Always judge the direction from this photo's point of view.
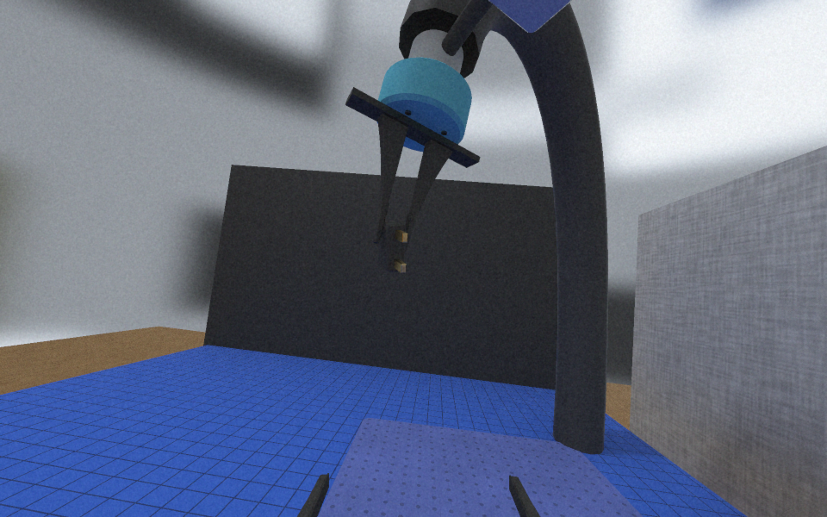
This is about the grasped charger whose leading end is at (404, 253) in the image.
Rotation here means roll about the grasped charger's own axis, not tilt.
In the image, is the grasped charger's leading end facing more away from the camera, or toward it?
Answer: Toward
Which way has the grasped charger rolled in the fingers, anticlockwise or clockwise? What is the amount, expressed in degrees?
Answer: Anticlockwise, 19°
